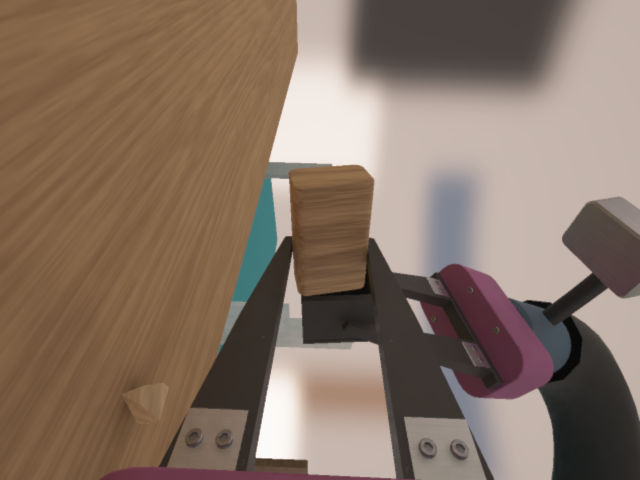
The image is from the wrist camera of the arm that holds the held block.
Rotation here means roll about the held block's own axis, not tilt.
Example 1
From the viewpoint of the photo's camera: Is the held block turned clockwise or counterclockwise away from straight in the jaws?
counterclockwise
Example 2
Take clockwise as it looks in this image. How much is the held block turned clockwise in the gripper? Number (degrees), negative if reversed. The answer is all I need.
-14
